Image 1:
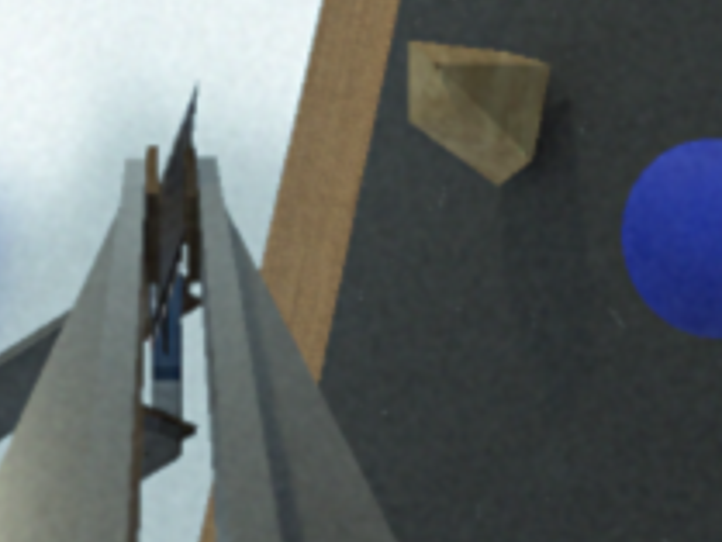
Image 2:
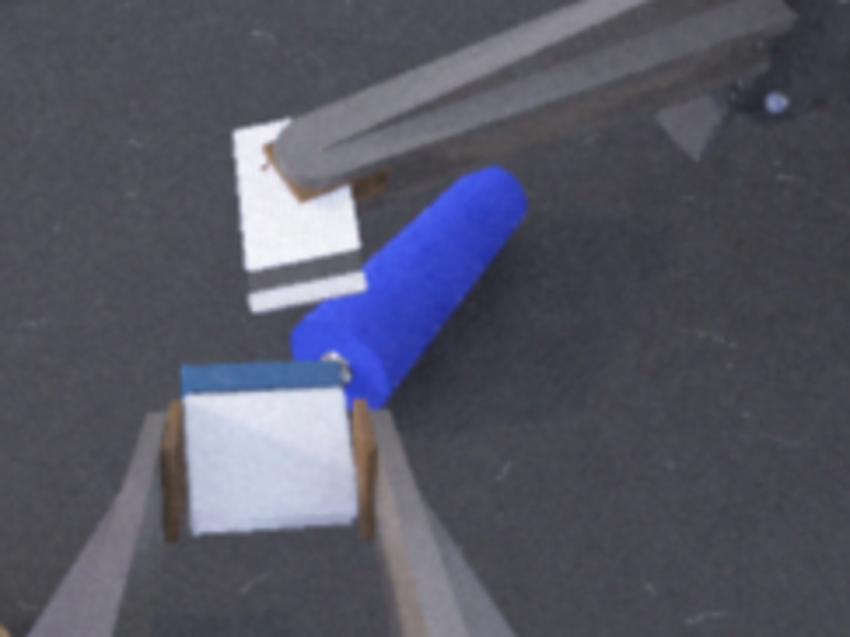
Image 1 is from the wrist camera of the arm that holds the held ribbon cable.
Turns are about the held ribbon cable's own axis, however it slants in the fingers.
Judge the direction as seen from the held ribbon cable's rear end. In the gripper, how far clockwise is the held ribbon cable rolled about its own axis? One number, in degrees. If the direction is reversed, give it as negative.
16.0
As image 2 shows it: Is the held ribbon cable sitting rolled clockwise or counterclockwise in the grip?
counterclockwise
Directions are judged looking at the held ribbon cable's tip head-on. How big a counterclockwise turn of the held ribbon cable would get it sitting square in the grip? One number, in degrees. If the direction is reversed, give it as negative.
-16.0
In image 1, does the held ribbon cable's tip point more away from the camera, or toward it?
away
